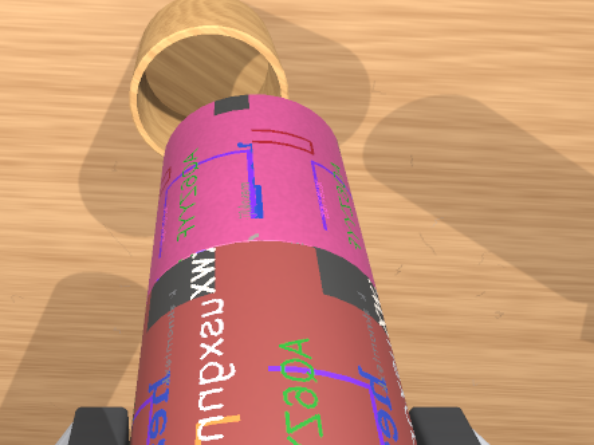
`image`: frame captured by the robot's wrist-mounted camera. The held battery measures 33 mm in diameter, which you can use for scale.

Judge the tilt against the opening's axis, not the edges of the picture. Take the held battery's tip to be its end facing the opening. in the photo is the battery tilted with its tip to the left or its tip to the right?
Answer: right
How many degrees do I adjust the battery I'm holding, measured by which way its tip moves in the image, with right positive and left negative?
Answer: -4°
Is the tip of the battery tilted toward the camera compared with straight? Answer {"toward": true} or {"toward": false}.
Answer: {"toward": true}
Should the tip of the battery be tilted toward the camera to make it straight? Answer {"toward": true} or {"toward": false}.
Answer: {"toward": false}
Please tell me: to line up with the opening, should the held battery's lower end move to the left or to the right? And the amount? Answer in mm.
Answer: 7.1 mm left
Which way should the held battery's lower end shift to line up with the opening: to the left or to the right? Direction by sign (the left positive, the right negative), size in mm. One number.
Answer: 7.1
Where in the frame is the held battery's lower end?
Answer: (250, 164)
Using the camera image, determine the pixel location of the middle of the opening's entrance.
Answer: (208, 102)
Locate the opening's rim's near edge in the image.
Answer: (199, 34)
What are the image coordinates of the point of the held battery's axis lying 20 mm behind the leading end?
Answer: (256, 248)
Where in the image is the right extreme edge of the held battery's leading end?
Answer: (340, 158)
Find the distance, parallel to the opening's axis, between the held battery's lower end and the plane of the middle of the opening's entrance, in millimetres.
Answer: 27.1 mm
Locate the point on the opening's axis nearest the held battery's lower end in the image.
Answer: (213, 165)
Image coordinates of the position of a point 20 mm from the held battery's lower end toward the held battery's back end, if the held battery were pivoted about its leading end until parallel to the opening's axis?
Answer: (263, 232)
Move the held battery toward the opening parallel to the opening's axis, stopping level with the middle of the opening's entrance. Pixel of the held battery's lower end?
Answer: (239, 102)
